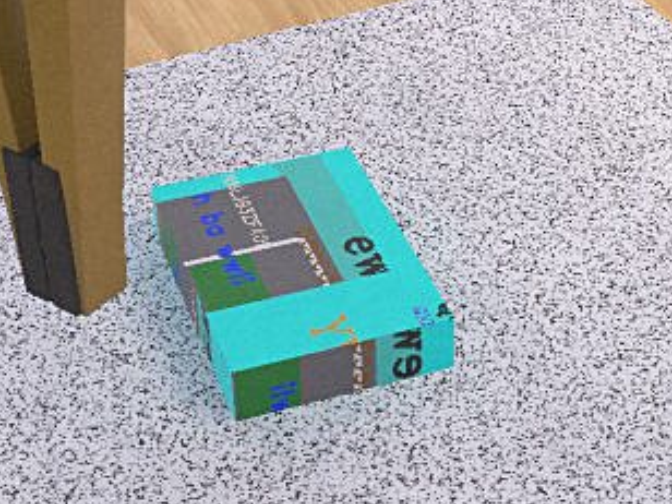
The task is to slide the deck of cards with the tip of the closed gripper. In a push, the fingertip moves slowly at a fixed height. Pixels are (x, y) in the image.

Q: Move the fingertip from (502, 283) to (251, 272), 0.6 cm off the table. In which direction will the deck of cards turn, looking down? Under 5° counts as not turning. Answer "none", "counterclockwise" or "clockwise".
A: none
